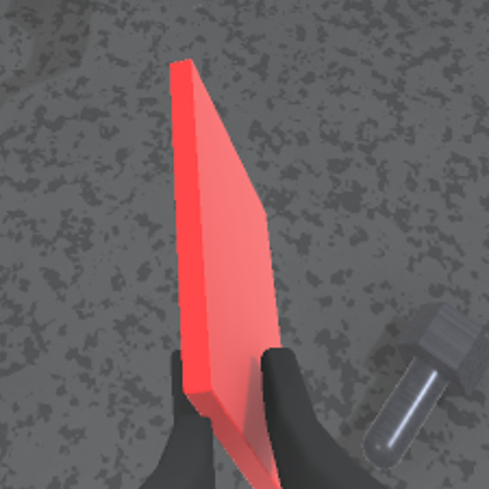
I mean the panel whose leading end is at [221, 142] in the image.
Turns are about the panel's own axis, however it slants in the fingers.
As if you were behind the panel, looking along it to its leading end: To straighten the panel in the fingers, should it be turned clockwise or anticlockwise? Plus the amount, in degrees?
17 degrees clockwise
